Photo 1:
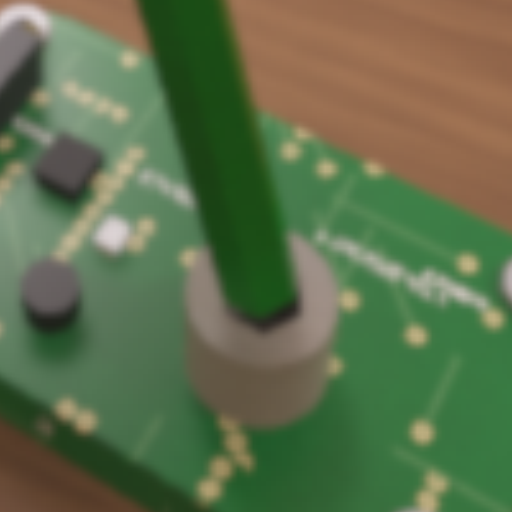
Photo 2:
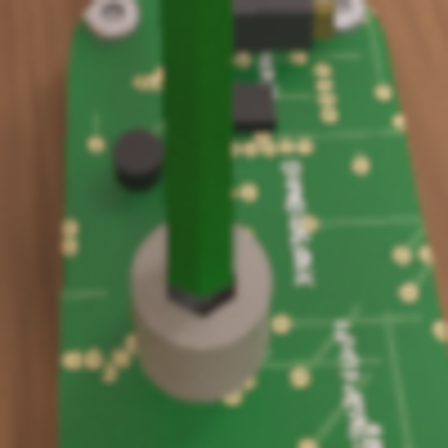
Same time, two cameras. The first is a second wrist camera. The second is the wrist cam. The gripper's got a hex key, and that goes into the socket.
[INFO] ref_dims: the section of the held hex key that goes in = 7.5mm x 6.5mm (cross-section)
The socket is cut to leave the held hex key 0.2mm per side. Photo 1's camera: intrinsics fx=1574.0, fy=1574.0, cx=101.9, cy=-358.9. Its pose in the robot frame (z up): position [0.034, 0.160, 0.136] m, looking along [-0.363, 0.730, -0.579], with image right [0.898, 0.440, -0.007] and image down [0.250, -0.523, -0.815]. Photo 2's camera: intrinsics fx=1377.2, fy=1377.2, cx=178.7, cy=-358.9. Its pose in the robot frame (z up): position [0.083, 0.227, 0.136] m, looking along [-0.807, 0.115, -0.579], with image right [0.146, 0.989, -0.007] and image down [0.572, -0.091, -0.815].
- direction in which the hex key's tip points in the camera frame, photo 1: [0.23, 0.87, 0.44]
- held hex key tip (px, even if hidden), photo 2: (200,272)
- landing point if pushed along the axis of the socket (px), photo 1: (260,292)
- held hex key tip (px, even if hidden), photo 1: (260,286)
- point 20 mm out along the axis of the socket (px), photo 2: (201,156)
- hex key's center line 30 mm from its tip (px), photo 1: (190,30)
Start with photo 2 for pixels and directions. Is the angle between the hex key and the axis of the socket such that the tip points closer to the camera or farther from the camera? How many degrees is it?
closer, 16°
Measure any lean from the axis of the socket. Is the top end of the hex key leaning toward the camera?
No
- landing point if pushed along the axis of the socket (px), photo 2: (200,277)
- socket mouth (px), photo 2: (201,279)
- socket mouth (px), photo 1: (262,293)
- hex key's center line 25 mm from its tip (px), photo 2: (197,57)
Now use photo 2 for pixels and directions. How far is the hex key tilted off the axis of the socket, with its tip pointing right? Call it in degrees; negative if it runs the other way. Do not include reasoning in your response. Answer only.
1
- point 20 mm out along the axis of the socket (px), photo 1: (274,152)
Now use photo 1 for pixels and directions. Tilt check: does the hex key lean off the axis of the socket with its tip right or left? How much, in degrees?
right, 14°
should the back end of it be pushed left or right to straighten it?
right
